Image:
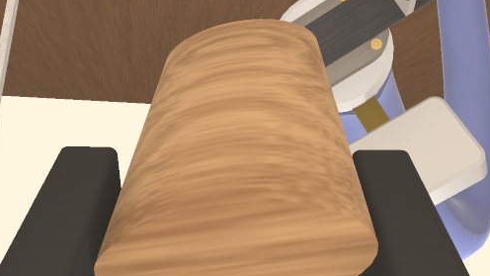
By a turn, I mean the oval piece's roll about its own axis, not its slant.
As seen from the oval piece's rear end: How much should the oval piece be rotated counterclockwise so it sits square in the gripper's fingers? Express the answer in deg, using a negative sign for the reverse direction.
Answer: -13
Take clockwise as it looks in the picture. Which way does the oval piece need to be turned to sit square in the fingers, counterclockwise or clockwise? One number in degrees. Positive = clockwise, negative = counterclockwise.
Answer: 13
